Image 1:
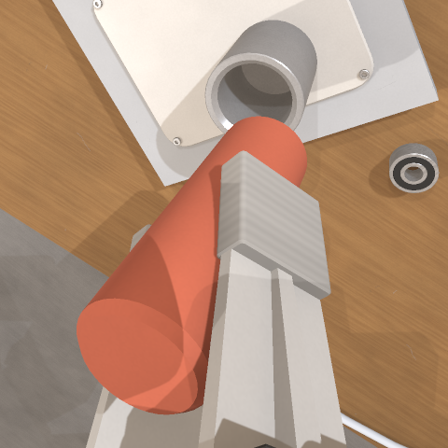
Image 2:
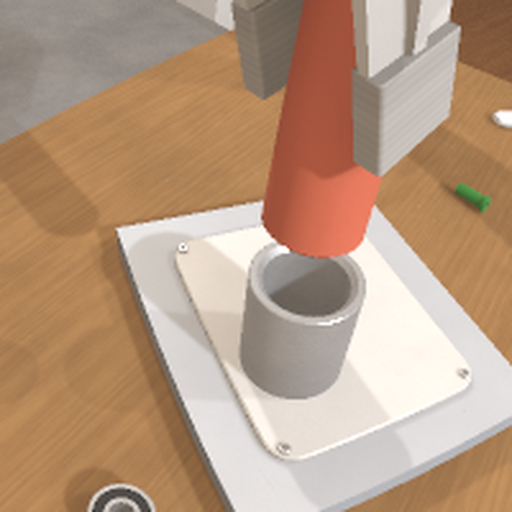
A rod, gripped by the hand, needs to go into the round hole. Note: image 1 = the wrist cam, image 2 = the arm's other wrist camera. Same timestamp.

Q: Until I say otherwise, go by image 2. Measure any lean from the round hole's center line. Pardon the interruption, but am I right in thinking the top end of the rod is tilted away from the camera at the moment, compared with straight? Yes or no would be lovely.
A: Yes

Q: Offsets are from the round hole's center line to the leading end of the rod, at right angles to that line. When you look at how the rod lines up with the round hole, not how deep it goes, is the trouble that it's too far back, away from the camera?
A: No

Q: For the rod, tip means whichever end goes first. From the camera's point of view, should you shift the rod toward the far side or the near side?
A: The far side

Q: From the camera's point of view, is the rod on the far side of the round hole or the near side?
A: The near side

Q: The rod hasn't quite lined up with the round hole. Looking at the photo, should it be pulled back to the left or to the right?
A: It should be pulled back to the right.

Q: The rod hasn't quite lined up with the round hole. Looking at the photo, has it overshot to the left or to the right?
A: It has overshot to the left.

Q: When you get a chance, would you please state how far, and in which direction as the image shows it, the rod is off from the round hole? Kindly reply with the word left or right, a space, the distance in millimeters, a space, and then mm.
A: left 2 mm
